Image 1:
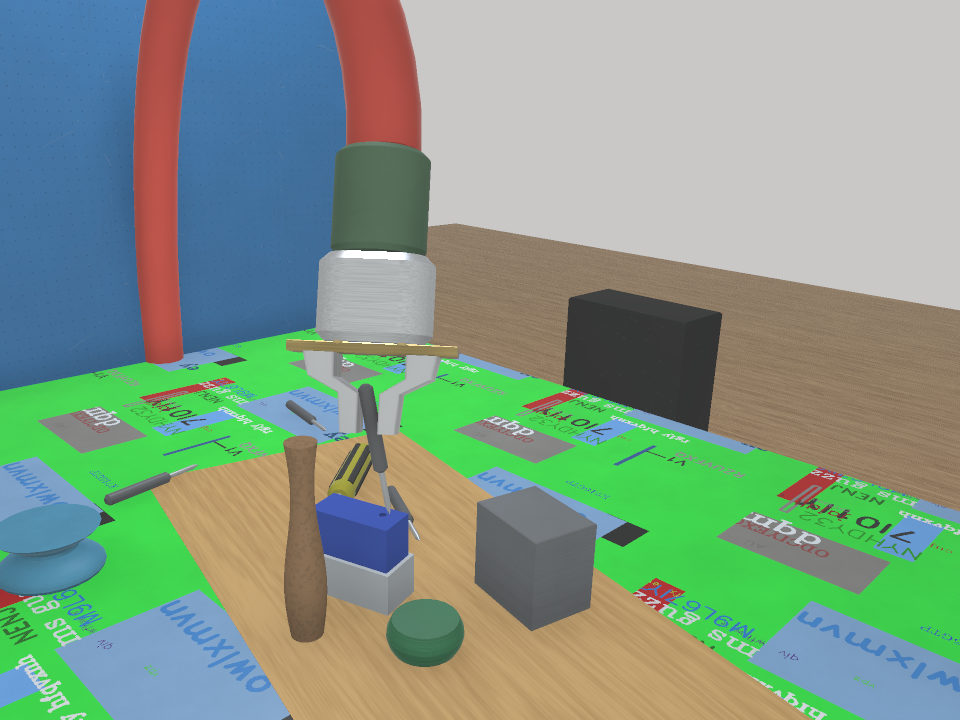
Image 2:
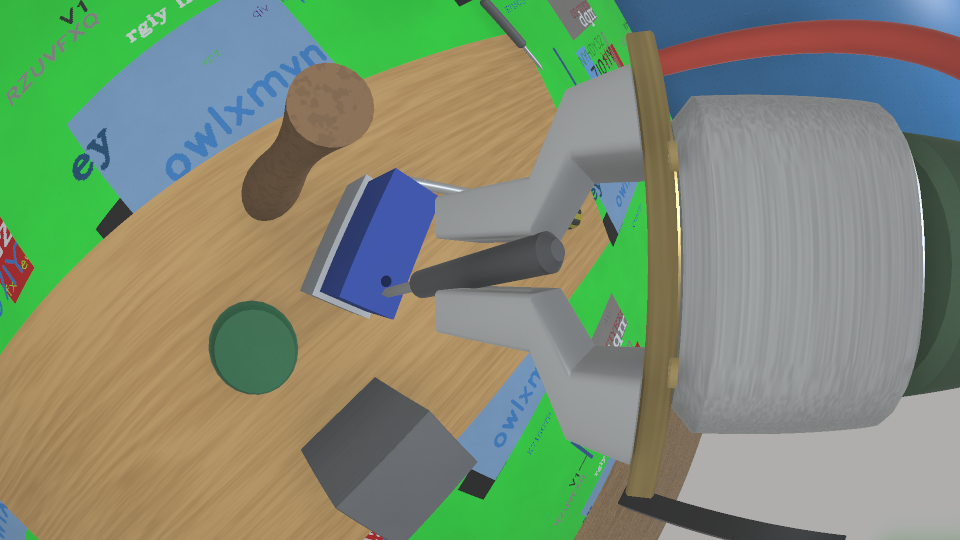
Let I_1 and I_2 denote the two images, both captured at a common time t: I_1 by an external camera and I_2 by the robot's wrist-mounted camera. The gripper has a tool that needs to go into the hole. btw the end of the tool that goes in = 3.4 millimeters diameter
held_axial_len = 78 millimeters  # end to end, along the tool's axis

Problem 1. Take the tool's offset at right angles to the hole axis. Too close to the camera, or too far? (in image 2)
Too close.
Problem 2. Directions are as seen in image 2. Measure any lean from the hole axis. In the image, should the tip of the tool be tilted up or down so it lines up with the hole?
up
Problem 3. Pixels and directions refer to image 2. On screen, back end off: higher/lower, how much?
Higher, 10°
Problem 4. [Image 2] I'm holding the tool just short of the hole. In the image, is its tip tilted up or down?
Down
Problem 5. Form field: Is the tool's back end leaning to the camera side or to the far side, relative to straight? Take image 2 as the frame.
The back end leans 2° to the camera side.
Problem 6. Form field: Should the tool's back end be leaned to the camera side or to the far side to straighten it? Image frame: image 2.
The back end should be leaned 2° to the far side.
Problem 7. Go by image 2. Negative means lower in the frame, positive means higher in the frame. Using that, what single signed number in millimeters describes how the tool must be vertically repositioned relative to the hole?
+4.7 mm
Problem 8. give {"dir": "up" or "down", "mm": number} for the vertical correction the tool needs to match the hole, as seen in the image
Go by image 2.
{"dir": "up", "mm": 4.7}
